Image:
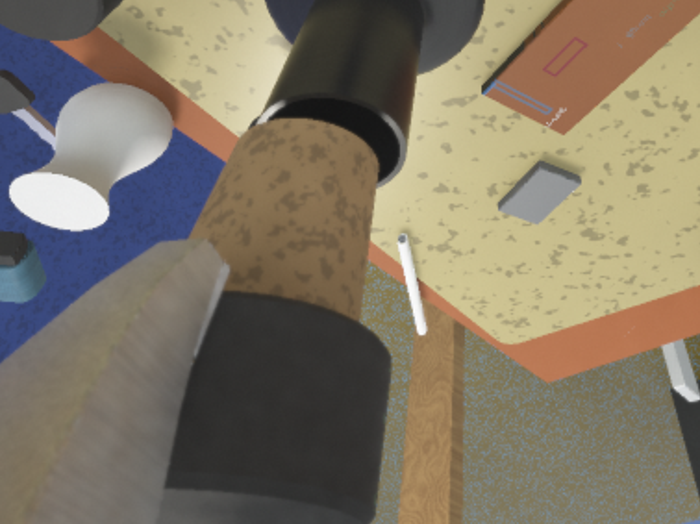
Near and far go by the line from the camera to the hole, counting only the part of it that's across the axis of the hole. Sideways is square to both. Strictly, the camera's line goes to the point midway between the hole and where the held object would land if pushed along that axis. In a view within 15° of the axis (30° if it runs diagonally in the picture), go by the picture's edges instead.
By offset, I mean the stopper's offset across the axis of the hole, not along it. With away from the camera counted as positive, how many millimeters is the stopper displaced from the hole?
-6.6 mm
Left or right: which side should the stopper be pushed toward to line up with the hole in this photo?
right
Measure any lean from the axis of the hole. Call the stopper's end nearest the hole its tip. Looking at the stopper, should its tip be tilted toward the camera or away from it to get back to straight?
away
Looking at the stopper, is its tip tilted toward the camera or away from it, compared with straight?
toward
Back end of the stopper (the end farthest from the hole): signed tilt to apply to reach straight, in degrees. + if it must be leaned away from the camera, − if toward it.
-5.0°
